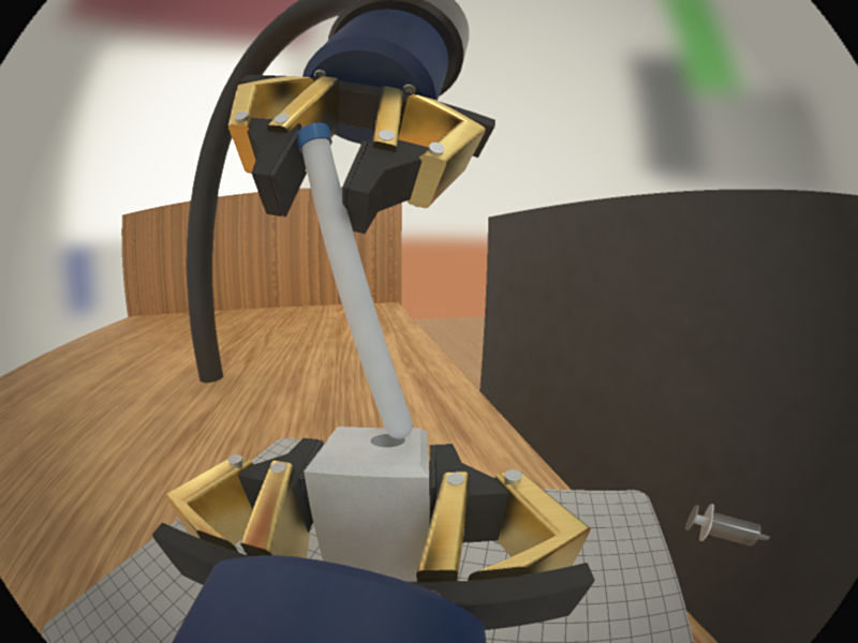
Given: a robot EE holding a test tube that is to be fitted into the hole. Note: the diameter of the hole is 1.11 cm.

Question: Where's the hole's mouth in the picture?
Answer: (387, 440)
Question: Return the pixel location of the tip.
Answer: (403, 436)
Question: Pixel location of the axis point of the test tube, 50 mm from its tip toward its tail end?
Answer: (351, 282)
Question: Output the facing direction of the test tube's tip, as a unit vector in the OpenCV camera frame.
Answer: [0.28, 0.95, 0.15]
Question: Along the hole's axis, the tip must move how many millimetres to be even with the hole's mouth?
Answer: 1.3 mm
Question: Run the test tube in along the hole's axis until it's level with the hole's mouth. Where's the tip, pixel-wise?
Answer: (403, 440)
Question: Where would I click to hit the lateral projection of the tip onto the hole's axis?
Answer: (387, 436)
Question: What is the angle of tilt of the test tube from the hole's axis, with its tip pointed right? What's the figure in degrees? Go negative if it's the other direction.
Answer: 16
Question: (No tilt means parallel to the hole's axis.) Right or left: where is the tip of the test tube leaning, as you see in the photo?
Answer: right
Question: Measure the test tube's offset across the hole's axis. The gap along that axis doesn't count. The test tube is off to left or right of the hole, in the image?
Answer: Right
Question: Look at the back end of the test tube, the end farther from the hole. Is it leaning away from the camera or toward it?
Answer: Toward it
